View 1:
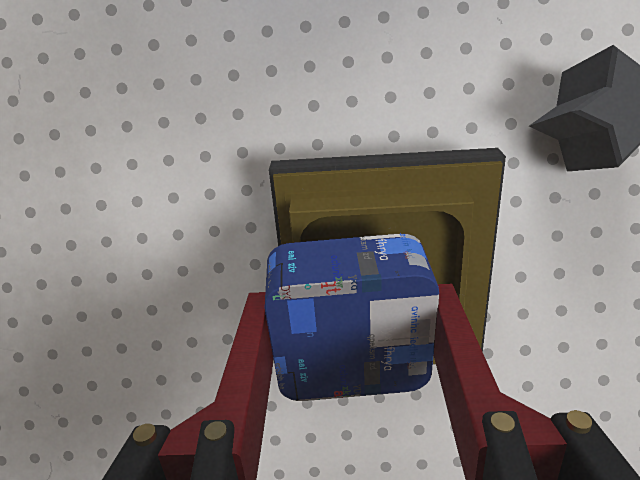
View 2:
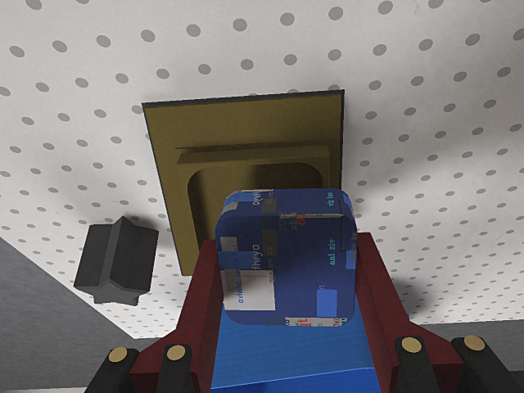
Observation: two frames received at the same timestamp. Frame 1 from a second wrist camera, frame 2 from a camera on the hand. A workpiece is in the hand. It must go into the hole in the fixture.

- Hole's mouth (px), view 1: (381, 283)
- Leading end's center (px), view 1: (347, 298)
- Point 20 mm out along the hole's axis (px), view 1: (387, 320)
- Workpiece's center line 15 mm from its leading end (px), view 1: (351, 331)
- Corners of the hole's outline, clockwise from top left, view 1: (296, 218), (466, 209), (455, 341), (309, 347)
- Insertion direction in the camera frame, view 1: [0.02, -0.49, 0.87]
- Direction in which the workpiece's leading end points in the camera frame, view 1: [-0.05, -0.56, 0.82]
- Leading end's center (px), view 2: (288, 243)
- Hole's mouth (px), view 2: (258, 222)
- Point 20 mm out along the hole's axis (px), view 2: (256, 253)
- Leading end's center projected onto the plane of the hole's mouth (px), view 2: (287, 226)
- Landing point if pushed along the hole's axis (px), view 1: (346, 279)
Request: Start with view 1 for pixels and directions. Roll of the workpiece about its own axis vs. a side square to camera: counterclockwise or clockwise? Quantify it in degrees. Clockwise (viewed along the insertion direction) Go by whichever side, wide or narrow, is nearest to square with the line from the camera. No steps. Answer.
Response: 4.3° clockwise
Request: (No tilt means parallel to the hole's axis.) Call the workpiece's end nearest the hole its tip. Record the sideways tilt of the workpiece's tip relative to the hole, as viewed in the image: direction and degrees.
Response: Left, 3.6°
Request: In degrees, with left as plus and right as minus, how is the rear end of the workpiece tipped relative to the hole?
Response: -3.6°
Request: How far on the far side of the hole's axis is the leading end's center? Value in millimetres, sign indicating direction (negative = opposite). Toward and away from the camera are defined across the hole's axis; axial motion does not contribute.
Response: -3
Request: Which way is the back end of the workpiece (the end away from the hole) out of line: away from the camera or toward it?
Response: Away from the camera
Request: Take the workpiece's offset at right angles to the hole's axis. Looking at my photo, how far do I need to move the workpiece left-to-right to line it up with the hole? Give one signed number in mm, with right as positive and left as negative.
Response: +12 mm
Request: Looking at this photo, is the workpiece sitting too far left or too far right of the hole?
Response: It's sitting too far left.
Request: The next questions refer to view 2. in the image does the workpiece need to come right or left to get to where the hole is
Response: left
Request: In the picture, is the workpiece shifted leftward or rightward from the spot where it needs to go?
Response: It's shifted rightward.
